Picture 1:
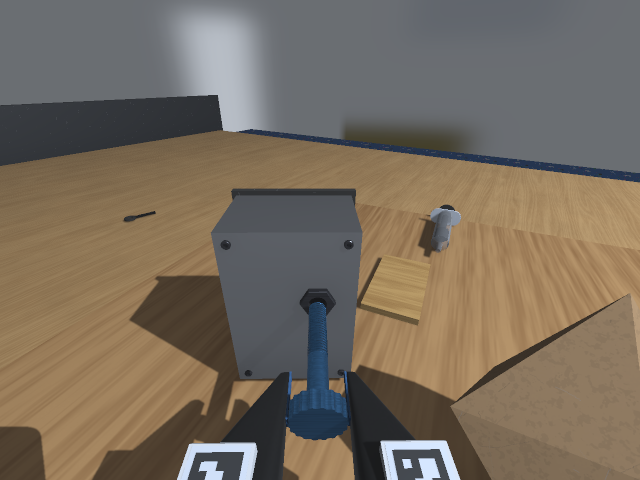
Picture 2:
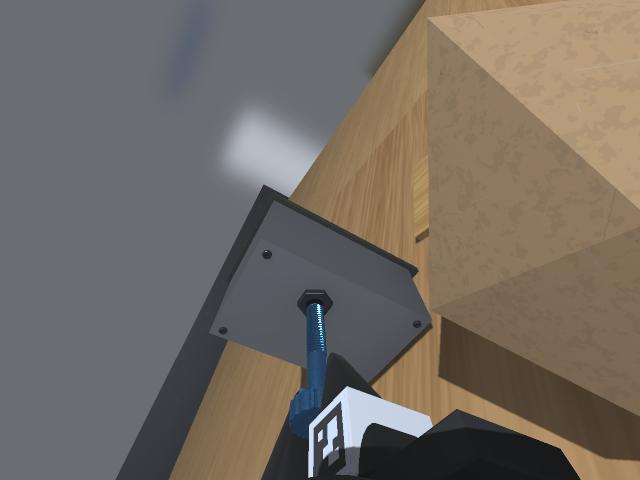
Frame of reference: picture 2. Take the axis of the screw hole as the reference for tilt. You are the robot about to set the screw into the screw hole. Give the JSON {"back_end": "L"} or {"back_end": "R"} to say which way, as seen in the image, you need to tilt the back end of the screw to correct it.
{"back_end": "L"}
